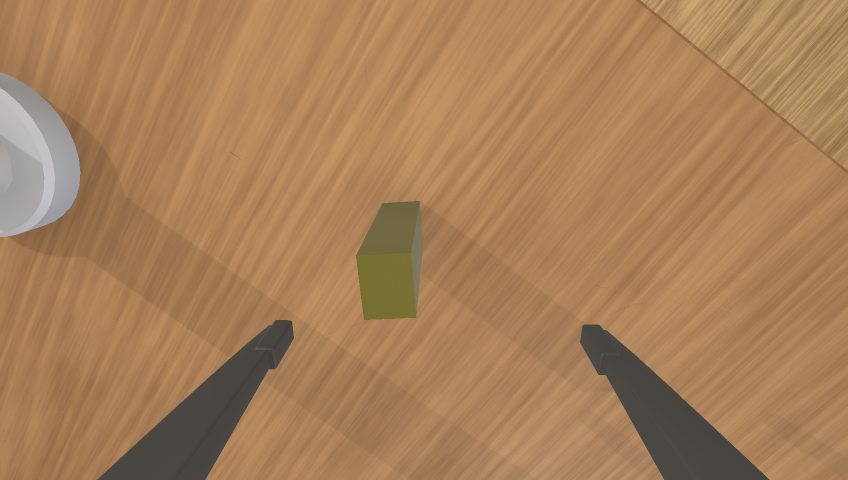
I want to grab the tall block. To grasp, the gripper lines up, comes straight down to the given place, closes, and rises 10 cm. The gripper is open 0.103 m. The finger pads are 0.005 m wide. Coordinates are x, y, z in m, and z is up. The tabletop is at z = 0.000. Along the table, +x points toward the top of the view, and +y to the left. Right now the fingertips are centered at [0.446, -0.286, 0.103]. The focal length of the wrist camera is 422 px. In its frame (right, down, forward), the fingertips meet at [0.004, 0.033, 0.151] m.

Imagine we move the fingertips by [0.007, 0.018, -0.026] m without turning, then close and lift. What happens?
It's held firmly, and lifts cleanly.
